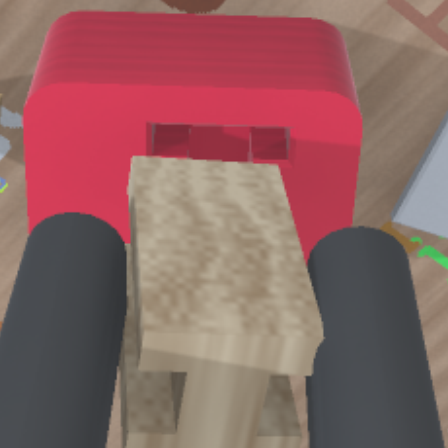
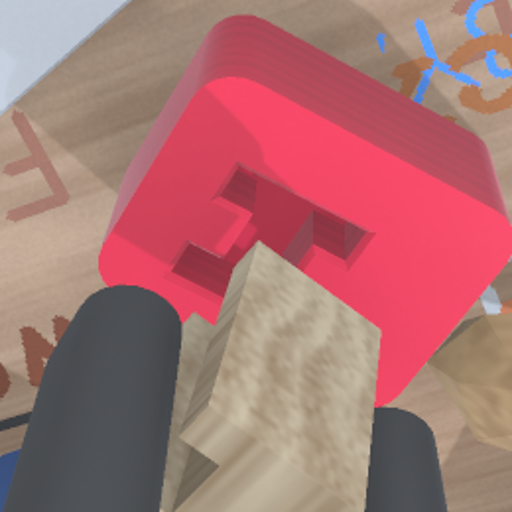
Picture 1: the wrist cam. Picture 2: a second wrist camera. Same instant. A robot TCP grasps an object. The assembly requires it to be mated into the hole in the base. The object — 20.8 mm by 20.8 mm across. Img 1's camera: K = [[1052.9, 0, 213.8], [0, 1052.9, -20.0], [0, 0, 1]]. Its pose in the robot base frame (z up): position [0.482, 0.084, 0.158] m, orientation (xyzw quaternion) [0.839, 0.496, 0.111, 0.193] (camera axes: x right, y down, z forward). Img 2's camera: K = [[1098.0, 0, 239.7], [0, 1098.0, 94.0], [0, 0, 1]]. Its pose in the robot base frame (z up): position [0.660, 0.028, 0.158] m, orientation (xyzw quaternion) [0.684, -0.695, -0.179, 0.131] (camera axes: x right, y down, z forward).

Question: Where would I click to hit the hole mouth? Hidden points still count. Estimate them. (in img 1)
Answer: (219, 185)
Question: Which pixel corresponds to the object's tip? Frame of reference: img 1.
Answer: (195, 220)
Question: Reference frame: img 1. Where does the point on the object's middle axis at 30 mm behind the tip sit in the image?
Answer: (218, 377)
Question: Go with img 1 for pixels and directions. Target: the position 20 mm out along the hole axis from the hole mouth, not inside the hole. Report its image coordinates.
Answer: (218, 273)
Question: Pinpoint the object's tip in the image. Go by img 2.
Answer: (274, 333)
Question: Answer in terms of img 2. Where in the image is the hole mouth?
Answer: (267, 255)
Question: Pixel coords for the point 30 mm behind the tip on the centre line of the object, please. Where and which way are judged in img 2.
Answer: (236, 488)
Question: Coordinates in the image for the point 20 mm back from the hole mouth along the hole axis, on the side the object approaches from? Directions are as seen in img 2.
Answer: (260, 341)
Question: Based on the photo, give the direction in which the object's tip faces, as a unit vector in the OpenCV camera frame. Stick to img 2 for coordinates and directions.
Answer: [0.17, -0.39, 0.91]
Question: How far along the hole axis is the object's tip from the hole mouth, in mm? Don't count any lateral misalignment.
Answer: 12 mm
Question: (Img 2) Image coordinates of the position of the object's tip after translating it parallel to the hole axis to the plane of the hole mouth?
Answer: (277, 280)
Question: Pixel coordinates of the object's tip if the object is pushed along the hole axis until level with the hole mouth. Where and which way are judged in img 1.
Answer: (197, 169)
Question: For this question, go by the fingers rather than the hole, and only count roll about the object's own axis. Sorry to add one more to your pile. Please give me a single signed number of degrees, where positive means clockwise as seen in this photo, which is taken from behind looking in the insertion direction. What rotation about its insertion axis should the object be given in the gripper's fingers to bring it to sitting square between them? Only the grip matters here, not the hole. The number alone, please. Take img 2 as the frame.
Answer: -7
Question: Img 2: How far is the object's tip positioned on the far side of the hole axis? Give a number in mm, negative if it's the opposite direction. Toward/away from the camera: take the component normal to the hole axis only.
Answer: 4
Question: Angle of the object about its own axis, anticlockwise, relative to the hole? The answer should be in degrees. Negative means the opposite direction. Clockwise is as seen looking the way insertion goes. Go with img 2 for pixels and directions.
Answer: -7
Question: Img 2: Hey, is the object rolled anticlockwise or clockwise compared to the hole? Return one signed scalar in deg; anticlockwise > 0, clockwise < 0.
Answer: -7
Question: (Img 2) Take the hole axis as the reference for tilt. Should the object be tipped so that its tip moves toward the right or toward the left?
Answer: Its tip should move toward the left.
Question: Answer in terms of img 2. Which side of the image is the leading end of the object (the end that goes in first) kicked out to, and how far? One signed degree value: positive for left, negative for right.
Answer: -6°
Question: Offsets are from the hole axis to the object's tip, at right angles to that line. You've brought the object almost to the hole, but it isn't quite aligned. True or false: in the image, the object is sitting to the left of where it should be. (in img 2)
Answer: False
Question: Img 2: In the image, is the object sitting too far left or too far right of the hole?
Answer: Right
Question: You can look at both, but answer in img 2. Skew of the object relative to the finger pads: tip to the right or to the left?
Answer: Right
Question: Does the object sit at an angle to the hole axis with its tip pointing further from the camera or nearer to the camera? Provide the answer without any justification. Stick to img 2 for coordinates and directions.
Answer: Further
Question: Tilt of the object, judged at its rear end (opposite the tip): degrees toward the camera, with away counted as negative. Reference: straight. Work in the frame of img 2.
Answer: 2°
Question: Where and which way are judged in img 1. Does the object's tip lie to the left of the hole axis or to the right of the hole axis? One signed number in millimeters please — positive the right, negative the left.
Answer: -3
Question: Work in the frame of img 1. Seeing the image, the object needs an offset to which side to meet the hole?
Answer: The right
